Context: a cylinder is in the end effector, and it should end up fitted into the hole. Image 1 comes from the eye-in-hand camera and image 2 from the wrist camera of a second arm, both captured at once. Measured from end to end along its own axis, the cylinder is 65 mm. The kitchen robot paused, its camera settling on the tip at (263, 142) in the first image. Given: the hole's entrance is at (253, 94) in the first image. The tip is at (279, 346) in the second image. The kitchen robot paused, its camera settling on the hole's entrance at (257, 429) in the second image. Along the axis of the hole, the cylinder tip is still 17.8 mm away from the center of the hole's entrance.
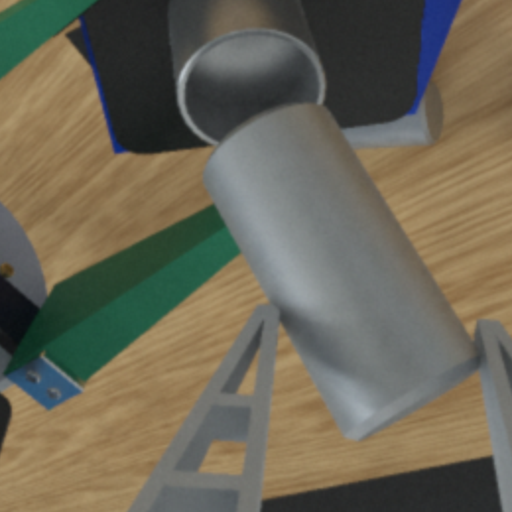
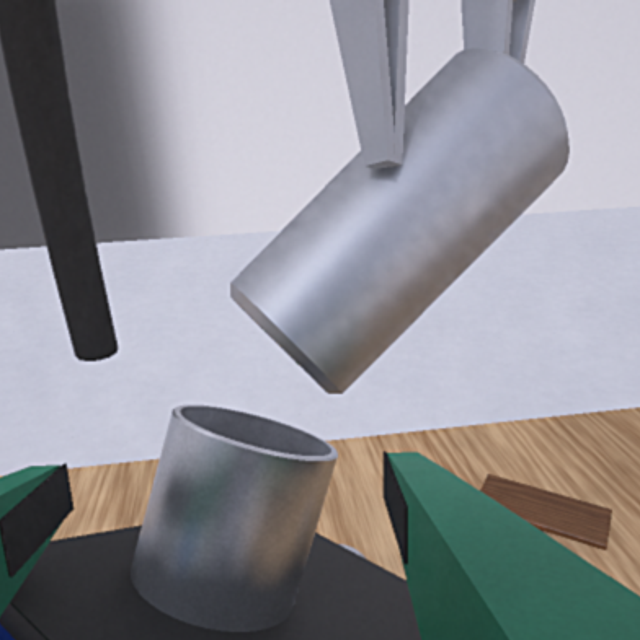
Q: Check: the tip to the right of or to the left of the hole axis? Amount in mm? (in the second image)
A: 0 mm
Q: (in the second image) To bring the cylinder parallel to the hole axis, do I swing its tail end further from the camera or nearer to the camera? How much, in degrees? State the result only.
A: nearer, 2.5 degrees
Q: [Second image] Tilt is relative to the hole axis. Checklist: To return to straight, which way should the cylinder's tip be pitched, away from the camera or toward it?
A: The tip should be pitched 2.5° away from the camera.
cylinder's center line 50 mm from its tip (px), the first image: (379, 338)
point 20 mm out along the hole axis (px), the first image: (265, 149)
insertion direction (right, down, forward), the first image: [-0.20, -0.71, 0.67]
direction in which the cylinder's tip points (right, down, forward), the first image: [-0.49, -0.83, 0.28]
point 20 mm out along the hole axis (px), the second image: (283, 335)
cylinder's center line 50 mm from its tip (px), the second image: (454, 169)
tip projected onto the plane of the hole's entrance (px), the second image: (256, 429)
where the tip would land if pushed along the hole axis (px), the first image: (252, 94)
